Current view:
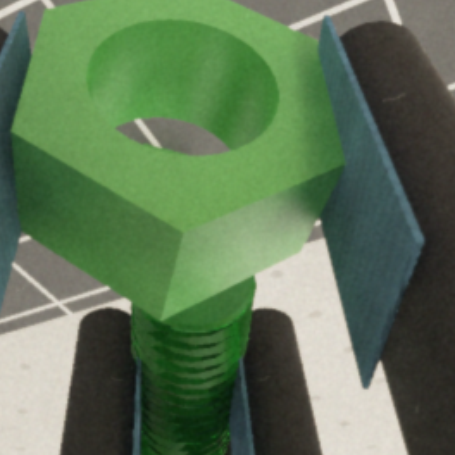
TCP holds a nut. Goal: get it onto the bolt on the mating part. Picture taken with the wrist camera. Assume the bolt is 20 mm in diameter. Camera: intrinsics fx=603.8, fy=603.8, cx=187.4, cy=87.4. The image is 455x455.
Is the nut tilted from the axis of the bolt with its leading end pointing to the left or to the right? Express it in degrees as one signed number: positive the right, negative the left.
-6

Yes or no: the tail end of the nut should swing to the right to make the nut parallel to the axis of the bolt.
No

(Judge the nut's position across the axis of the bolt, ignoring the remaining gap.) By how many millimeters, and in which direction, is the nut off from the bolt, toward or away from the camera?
4.9 mm toward the camera

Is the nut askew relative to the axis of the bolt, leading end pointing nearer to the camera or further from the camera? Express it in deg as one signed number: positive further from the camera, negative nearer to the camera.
9

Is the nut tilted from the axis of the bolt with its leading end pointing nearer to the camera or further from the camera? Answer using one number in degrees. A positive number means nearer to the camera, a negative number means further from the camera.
-9

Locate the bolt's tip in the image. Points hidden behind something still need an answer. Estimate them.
(193, 272)

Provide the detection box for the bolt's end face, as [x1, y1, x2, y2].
[135, 228, 252, 324]

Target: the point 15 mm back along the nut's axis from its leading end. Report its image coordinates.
(181, 93)

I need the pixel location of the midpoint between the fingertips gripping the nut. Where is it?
(174, 84)

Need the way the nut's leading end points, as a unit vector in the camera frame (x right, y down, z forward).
[-0.14, 0.71, 0.69]

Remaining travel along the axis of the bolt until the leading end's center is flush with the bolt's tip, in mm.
24.5 mm

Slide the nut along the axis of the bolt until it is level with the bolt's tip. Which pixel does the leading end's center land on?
(161, 298)
